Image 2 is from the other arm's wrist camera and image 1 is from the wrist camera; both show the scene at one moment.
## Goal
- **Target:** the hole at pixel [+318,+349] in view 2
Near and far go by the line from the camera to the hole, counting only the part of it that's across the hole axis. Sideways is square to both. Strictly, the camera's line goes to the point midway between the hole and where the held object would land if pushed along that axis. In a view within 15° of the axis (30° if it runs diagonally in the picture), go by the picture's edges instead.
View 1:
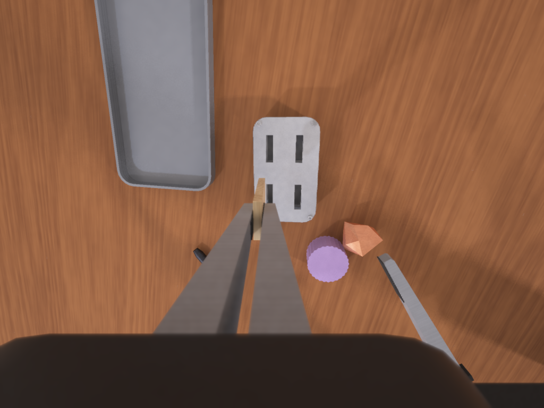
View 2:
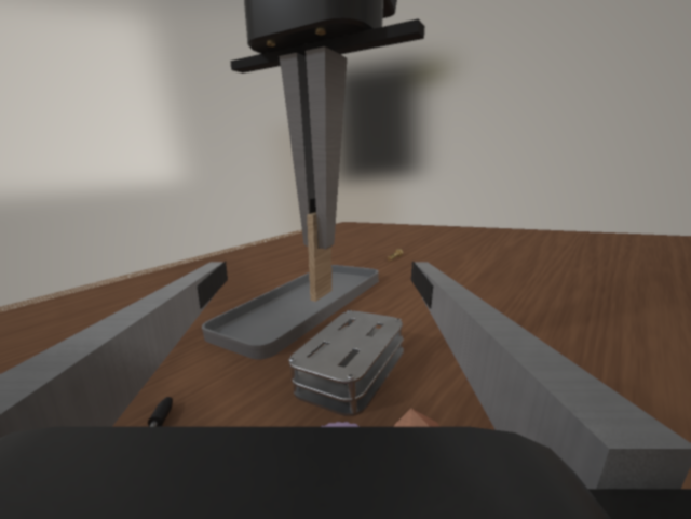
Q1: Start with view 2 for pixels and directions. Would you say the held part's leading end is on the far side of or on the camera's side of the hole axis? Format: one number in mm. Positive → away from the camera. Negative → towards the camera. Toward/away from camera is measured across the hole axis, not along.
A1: 12.4
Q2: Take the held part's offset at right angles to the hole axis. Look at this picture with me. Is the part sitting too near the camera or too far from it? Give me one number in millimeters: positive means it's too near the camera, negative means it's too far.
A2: -12.4 mm
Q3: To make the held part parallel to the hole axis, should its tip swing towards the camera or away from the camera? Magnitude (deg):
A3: Towards, 3 degrees
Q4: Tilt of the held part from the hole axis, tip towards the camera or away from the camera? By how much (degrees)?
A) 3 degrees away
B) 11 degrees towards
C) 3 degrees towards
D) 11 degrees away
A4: A
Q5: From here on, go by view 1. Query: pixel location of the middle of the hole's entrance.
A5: (269, 196)
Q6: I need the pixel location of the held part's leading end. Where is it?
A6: (262, 192)
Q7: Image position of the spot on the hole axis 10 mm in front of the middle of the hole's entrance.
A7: (268, 199)
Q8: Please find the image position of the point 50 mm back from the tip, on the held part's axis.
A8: (258, 213)
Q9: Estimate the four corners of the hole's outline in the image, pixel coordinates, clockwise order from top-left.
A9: (266, 184), (272, 184), (272, 208), (266, 208)
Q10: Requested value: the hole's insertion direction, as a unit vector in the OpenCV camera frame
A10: [0.09, -0.30, 0.95]
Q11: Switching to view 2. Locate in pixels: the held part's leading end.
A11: (321, 295)
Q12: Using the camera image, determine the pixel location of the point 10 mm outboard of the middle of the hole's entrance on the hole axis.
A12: (317, 337)
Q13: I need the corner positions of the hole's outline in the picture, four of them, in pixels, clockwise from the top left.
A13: (306, 356), (323, 341), (330, 342), (312, 358)
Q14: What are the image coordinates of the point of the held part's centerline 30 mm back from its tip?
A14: (320, 257)
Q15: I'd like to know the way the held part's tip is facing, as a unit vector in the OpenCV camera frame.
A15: [0.01, 0.95, 0.32]
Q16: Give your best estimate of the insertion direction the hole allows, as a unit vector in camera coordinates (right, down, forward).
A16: [0.09, 0.96, 0.28]
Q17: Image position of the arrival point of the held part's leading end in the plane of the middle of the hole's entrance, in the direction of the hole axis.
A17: (326, 340)
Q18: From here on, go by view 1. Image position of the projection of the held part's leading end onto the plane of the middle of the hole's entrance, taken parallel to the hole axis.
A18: (267, 181)
